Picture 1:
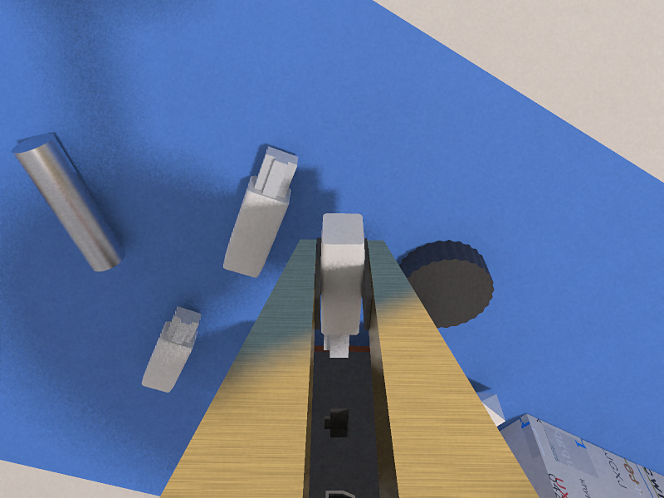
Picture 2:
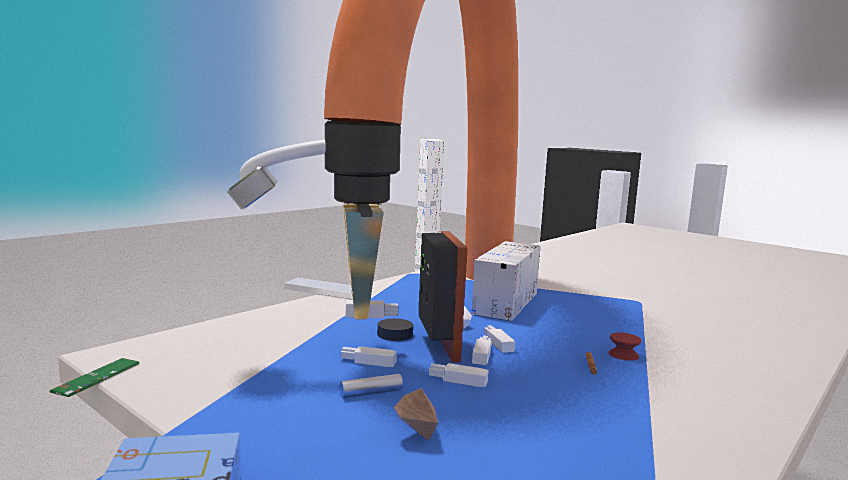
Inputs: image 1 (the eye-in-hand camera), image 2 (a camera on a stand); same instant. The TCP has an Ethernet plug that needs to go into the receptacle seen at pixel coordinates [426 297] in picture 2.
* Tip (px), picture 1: (338, 345)
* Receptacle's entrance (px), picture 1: (339, 422)
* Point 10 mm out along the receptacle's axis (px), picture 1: (340, 407)
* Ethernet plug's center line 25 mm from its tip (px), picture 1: (340, 298)
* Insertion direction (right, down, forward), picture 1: [-0.01, 0.79, 0.62]
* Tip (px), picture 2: (397, 309)
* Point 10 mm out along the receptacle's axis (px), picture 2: (417, 297)
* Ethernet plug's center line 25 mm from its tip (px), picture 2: (373, 309)
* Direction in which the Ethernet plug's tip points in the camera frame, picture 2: [0.98, 0.04, 0.18]
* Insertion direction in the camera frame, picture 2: [0.98, 0.01, 0.17]
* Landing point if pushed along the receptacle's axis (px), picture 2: (426, 309)
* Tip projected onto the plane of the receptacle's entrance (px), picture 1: (337, 394)
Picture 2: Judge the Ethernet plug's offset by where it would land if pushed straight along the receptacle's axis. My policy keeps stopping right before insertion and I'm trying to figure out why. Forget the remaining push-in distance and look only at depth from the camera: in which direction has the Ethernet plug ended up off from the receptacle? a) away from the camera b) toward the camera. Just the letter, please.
a
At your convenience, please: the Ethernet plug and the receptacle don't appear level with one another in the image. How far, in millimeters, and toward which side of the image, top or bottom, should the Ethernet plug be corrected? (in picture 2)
Toward the top, 13 mm
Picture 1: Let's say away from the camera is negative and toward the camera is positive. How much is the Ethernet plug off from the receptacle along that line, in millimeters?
-13 mm
